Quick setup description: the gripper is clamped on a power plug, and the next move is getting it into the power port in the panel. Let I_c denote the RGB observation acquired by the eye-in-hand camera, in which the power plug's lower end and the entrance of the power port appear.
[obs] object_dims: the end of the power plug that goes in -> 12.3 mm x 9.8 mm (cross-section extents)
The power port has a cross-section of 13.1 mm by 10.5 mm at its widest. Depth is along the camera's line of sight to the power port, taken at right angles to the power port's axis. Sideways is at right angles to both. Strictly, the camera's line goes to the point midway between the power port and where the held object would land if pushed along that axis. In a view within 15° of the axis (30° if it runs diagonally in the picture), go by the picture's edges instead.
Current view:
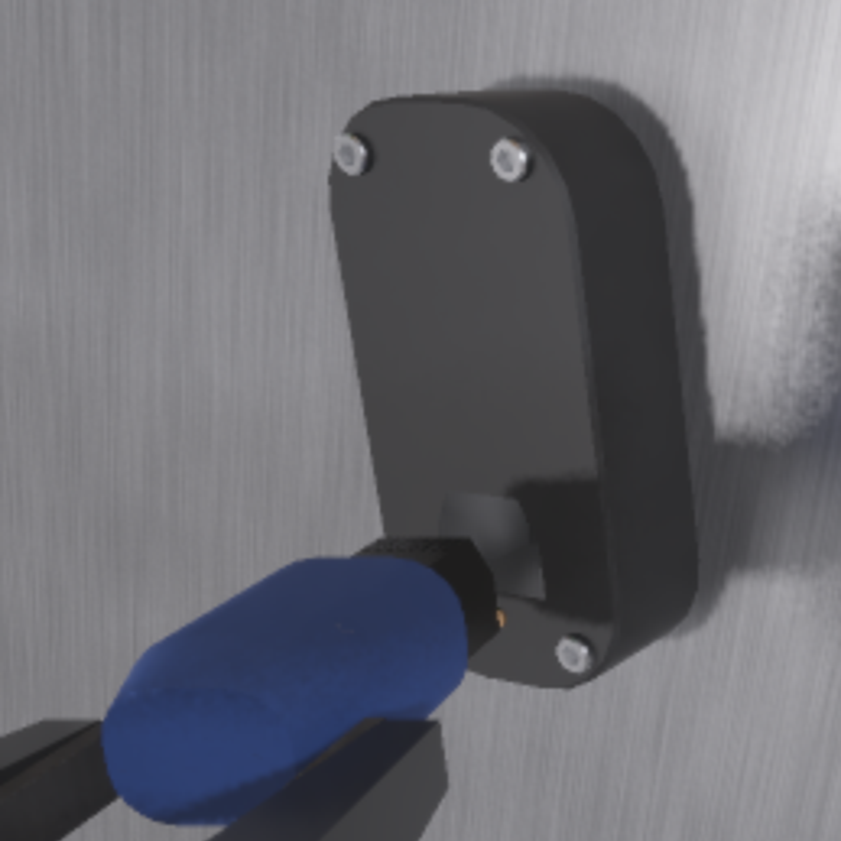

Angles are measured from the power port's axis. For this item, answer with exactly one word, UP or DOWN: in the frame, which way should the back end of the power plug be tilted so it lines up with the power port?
UP

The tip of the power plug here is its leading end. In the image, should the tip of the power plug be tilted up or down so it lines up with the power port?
down

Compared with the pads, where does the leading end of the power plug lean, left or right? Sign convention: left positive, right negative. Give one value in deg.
0

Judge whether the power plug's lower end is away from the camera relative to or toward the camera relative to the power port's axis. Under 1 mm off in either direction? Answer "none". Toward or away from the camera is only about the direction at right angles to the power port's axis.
none

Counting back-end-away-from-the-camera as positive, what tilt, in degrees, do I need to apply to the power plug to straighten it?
19 degrees

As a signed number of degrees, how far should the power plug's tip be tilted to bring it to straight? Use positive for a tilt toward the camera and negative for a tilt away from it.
+19°

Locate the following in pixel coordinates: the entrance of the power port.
(488, 543)

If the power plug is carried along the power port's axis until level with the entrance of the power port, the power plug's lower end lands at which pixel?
(490, 556)
